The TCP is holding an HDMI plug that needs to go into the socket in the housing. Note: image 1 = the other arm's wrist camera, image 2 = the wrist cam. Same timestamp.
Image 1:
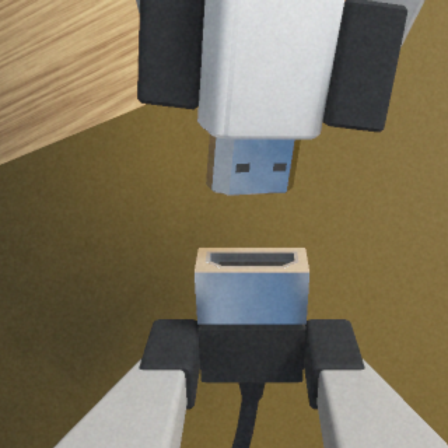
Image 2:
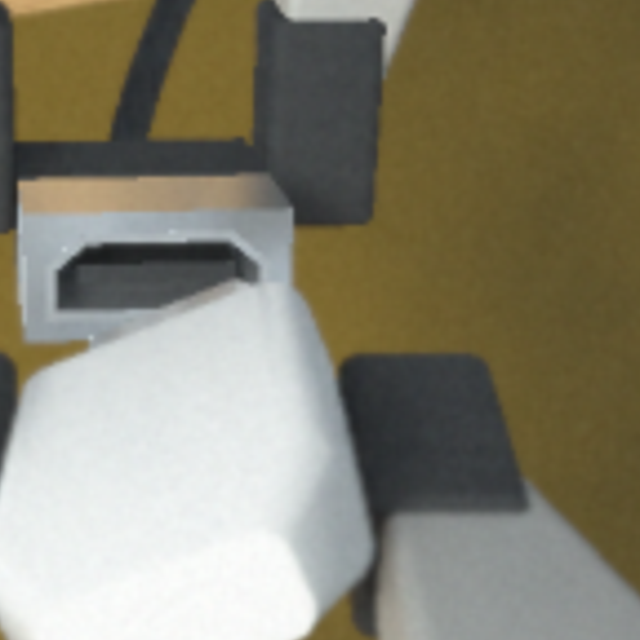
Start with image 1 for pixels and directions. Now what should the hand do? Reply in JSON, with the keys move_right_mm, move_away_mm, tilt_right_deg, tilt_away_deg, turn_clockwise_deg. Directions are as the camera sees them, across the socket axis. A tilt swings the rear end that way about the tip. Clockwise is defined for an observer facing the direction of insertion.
{"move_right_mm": -0.1, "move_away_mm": -0.5, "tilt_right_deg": -7, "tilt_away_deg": 0, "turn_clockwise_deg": 23}
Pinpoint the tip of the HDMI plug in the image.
(252, 189)
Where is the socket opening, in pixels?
(252, 259)
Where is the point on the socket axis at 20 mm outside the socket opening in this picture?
(252, 139)
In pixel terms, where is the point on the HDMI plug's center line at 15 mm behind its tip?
(264, 88)
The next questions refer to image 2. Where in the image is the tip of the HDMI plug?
(177, 337)
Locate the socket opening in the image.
(158, 275)
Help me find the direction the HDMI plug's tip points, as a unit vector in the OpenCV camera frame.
[0.02, -0.37, 0.93]
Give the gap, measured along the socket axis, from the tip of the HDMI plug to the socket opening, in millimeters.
12.1
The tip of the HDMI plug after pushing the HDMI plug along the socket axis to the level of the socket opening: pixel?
(157, 282)
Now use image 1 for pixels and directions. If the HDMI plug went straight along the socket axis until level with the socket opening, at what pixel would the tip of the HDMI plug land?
(252, 258)
